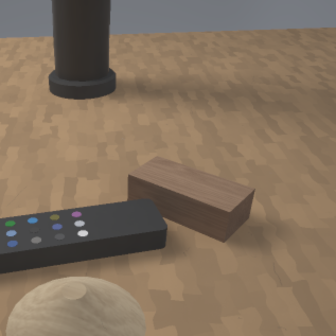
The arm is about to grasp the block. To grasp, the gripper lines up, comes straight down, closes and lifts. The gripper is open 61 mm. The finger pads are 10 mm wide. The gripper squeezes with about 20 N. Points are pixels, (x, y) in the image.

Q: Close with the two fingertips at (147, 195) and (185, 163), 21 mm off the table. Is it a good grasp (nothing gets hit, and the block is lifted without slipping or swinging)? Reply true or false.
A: true
